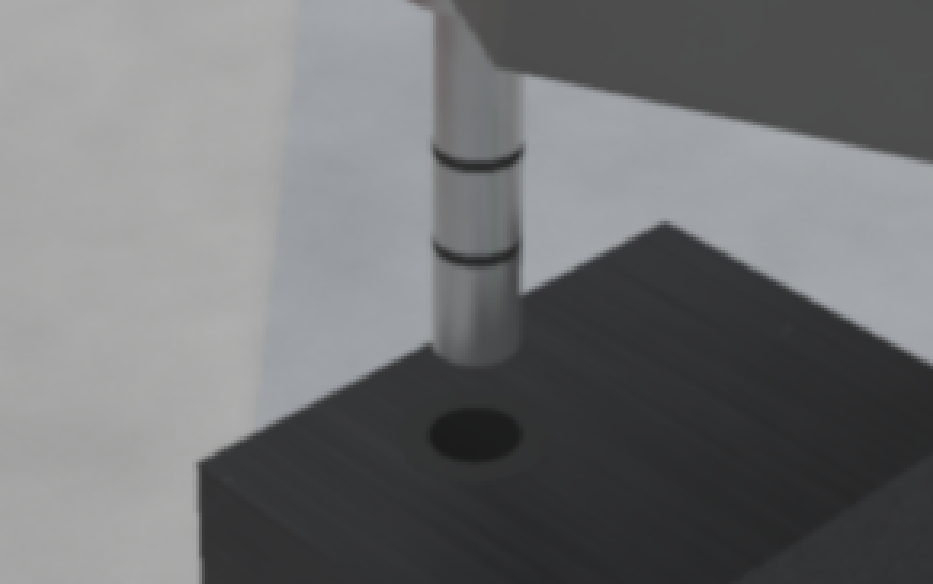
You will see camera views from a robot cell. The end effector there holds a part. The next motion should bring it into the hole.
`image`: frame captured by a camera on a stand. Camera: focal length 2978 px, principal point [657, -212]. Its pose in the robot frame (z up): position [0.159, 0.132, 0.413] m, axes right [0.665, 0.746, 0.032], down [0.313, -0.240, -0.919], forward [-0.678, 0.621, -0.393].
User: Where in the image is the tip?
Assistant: [476, 351]

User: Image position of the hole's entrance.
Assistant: [475, 435]

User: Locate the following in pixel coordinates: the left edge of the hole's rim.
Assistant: [427, 435]

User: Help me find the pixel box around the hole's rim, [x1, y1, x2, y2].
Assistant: [428, 407, 522, 463]

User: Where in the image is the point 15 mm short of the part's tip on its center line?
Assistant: [477, 169]

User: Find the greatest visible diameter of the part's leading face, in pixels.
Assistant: 62

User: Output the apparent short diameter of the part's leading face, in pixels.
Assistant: 35

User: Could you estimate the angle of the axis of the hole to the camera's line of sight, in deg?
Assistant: 55

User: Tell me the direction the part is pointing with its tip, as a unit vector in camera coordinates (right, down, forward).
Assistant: [-0.03, 0.92, 0.39]

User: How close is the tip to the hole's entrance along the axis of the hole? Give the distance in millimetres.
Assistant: 7 mm

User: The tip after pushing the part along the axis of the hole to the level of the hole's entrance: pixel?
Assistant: [475, 434]

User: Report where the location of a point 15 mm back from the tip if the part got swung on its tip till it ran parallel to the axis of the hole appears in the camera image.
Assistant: [477, 169]

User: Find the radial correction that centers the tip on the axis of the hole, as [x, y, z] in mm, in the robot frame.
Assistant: [0.1, -0.1, 0.0]

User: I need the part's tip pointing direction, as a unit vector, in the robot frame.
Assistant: [0.00, 0.00, -1.00]

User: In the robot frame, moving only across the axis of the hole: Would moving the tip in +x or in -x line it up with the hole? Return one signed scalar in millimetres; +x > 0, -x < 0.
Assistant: 0

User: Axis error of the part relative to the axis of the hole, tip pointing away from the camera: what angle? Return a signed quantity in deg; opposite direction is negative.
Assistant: 0

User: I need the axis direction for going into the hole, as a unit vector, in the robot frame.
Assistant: [0.00, 0.00, -1.00]

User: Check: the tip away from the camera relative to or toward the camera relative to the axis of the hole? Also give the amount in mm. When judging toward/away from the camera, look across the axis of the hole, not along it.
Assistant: 0 mm

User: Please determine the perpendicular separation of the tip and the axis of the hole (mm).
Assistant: 0
